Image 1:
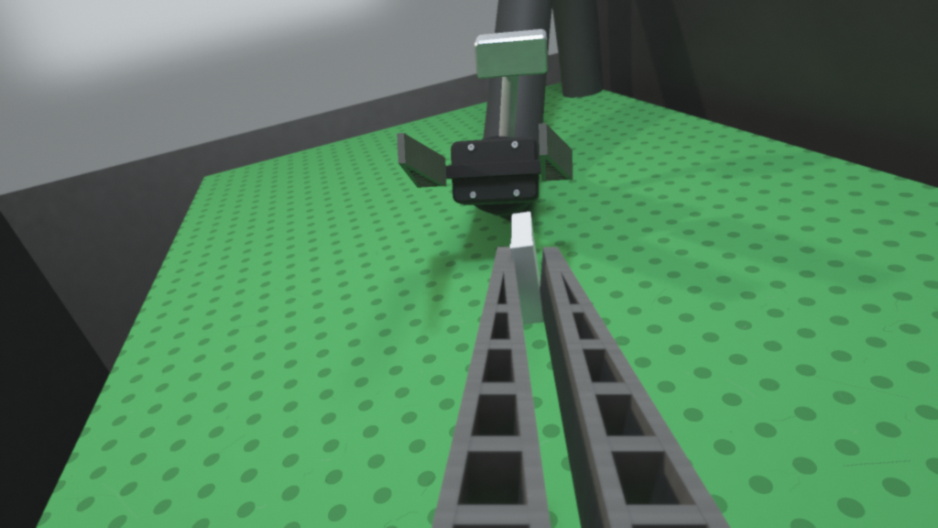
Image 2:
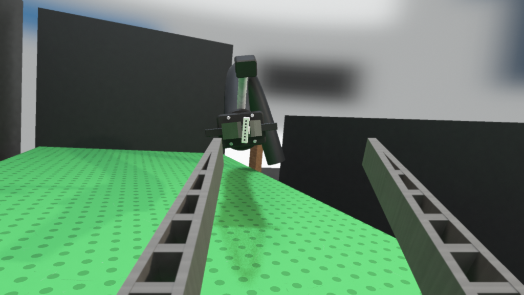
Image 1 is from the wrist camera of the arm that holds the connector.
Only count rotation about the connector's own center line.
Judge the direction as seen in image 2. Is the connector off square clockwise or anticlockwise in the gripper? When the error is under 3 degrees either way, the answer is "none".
clockwise

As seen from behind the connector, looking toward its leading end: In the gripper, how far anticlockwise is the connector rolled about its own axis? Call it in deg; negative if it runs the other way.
11

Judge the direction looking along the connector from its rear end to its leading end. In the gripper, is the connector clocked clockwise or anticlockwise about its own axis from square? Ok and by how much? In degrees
11 degrees anticlockwise

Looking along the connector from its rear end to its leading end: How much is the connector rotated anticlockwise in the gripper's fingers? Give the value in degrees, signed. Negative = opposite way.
11
